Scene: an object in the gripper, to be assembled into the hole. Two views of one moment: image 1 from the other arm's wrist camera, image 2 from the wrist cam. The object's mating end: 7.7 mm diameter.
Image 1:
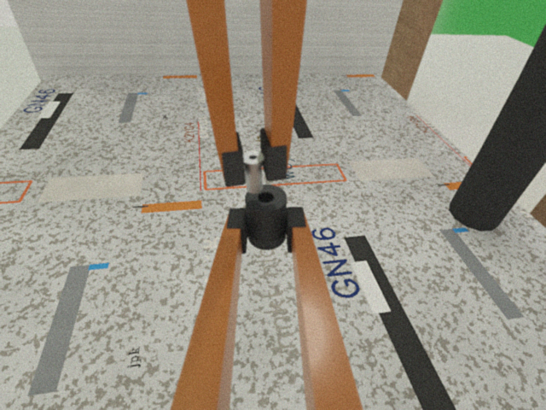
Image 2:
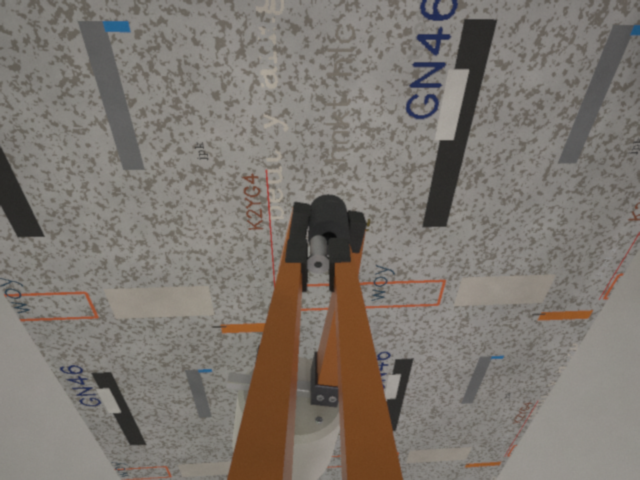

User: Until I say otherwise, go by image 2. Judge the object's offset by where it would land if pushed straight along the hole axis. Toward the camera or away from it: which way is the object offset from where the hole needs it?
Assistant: Toward

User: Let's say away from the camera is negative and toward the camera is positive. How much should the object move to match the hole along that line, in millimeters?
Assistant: -1.4 mm

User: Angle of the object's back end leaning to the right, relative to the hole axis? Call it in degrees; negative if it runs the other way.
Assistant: 0

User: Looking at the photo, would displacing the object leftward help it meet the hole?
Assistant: No

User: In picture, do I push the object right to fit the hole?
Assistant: Yes
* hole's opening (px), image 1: [265, 197]
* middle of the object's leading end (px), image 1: [254, 188]
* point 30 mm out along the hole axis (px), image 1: [264, 143]
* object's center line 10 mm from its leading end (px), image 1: [253, 171]
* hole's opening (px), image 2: [328, 238]
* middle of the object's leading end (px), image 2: [318, 242]
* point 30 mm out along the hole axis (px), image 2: [330, 277]
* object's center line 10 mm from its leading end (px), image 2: [318, 254]
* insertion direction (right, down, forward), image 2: [0.01, -0.56, 0.83]
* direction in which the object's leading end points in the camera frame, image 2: [0.01, -0.56, 0.83]
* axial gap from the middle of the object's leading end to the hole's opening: 5.4 mm
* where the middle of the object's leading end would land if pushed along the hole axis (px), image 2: [318, 236]
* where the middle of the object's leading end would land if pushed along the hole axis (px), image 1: [255, 196]
